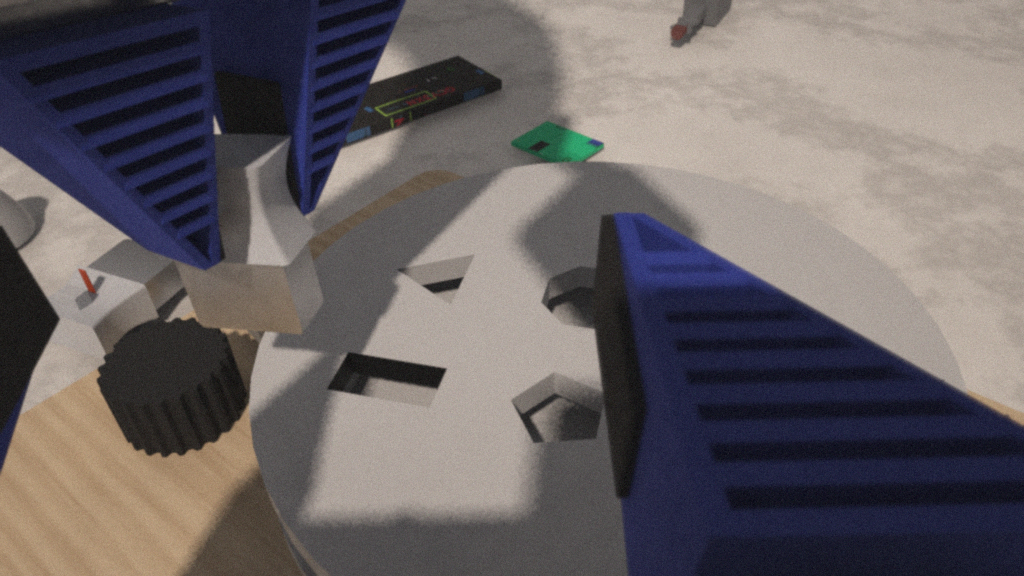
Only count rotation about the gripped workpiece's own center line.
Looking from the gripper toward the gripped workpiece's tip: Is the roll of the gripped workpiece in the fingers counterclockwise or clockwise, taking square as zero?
counterclockwise

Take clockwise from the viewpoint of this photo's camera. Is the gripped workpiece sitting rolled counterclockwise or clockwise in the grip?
counterclockwise

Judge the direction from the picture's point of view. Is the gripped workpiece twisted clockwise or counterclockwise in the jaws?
counterclockwise

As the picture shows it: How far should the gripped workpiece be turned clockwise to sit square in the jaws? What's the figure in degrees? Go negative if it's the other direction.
18
